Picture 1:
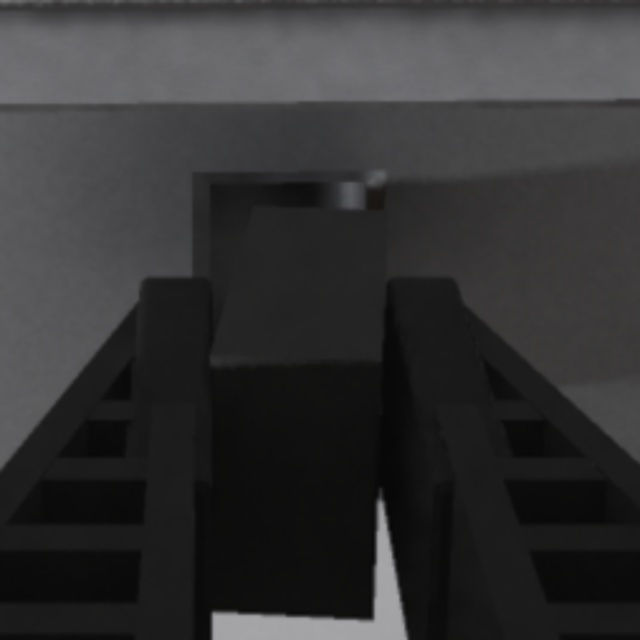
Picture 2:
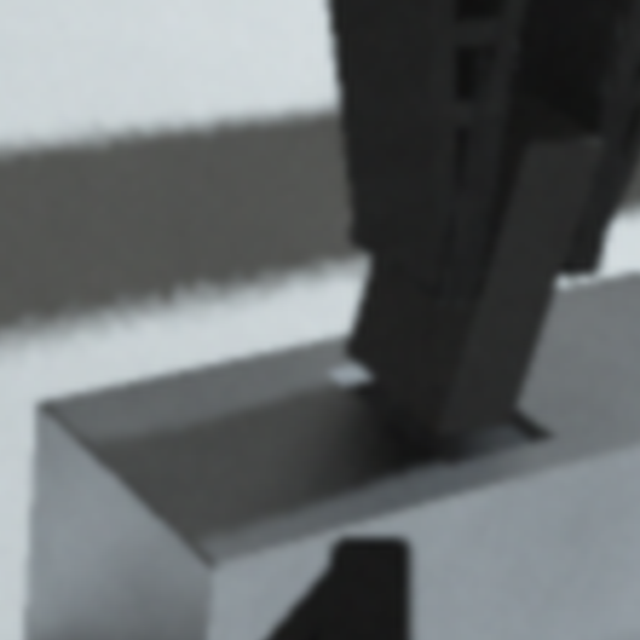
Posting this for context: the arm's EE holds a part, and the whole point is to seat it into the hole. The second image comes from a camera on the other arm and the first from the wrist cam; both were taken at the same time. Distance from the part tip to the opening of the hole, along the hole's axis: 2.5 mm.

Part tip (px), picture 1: [318, 313]
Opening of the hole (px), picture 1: [287, 302]
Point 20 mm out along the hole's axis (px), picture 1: [301, 396]
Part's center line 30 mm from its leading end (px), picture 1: [299, 446]
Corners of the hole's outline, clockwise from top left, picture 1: [209, 188], [367, 187], [362, 411], [210, 413]
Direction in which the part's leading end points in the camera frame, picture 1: [0.10, -0.27, 0.96]
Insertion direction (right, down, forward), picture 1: [-0.02, -0.32, 0.95]
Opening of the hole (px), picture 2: [439, 403]
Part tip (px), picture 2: [425, 390]
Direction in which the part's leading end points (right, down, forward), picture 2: [-0.27, 0.85, 0.45]
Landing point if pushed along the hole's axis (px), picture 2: [423, 408]
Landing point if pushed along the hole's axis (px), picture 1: [316, 302]

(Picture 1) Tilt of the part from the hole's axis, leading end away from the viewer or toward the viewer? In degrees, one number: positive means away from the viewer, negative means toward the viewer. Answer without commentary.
4

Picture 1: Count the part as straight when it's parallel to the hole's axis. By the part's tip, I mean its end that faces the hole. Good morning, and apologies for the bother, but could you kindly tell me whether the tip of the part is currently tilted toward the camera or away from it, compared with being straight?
Away

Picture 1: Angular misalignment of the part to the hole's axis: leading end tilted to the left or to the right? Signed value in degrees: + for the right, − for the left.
6

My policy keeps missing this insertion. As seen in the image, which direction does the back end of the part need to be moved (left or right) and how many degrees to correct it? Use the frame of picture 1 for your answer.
Right, 6 degrees

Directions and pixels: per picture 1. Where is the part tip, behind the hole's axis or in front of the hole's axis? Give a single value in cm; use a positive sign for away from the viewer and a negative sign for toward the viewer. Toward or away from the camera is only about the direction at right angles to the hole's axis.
0.0

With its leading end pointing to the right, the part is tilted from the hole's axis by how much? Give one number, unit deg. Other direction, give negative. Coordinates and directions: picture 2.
-7

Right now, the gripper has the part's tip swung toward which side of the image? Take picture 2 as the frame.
Left
